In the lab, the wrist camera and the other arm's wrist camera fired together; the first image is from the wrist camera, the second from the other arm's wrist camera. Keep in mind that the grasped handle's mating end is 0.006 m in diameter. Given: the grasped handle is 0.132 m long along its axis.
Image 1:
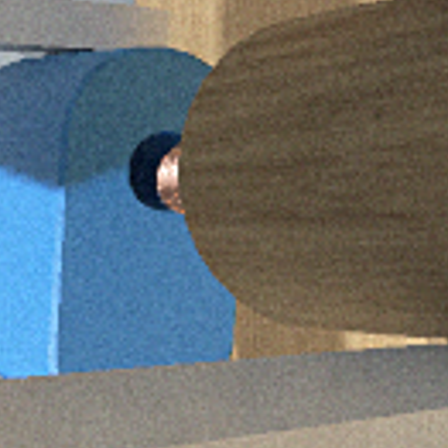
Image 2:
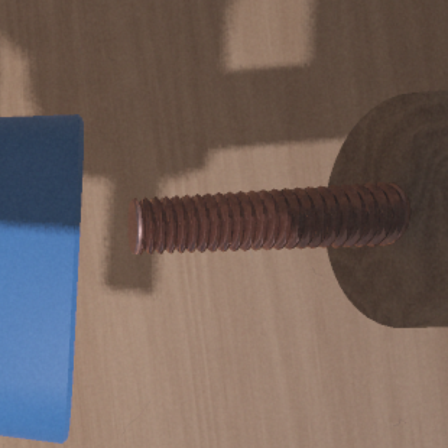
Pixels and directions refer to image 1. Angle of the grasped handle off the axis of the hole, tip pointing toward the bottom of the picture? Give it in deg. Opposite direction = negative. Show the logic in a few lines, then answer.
Tip at (190, 180)
30 mm back along its center line: (392, 168)
If it were straight, that would be at (385, 205)
The difference has a component of 37.7 px toward the top of the picture
At about 16.0 px/mm, that's 37.7 / 16.0 = 2.4 mm
Its rear end leans asin(2.4 / 30) = 5° that way, so its tip points toward the bottom of the picture
Final answer: 5
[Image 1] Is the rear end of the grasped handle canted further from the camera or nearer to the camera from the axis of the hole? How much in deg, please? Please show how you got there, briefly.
If it were straight, the grasped handle would be seen about 23° from end-on
It's seen about 24° from end-on
Its rear end leans 24 - 23 = 1° further from the camera, so its tip points nearer to the camera
Final answer: Further, 1°
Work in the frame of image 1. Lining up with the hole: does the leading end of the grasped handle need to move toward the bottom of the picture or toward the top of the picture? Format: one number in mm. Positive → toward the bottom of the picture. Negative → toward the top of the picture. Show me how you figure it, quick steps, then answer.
Tip at (190, 180), hole at (168, 171)
Gap along the axis ≈ 5.5 mm
Pushed straight in, it lands at (164, 177)
Its miss has a component of 5.9 px toward the bottom of the picture
Scale that way ≈ 11.69 px/mm
Offset = 5.9 / 11.69 = 0.5 mm
Final answer: -0.5
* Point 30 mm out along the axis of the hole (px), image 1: (345, 192)
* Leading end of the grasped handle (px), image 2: (132, 226)
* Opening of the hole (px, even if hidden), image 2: (76, 221)
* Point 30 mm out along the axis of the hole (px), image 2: (418, 227)
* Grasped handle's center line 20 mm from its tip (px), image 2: (360, 215)
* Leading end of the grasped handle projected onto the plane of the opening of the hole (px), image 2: (76, 225)
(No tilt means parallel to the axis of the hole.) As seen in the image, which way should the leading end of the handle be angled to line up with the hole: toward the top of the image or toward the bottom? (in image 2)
top
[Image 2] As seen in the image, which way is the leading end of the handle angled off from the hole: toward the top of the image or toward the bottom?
bottom
